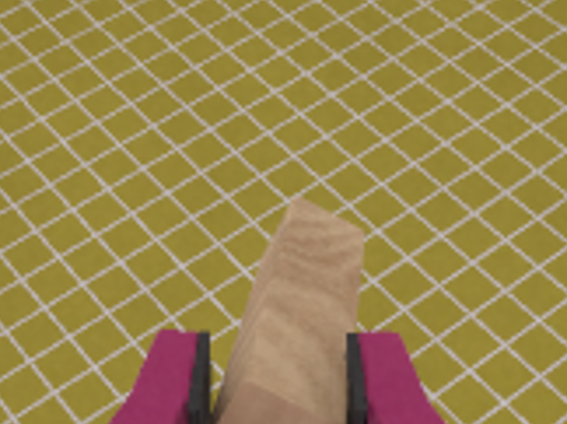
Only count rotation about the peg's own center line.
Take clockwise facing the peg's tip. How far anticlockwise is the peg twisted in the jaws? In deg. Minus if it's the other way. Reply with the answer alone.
27
